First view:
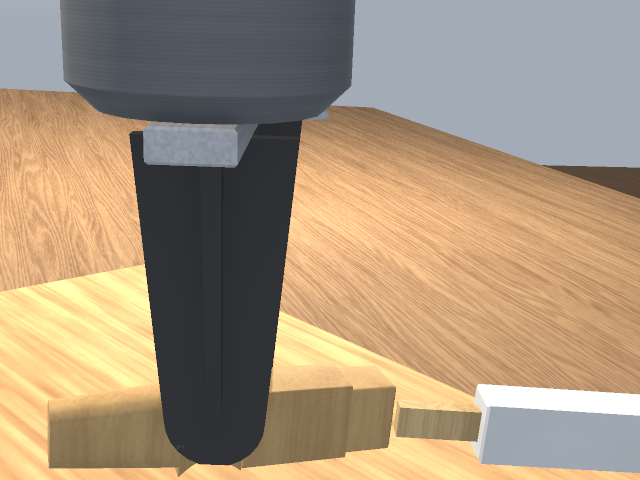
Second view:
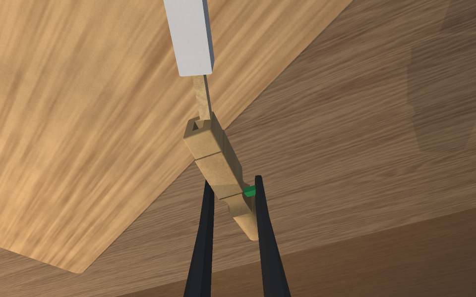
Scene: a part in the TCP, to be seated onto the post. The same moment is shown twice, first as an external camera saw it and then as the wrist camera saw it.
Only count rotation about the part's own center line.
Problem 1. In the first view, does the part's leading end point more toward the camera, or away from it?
away
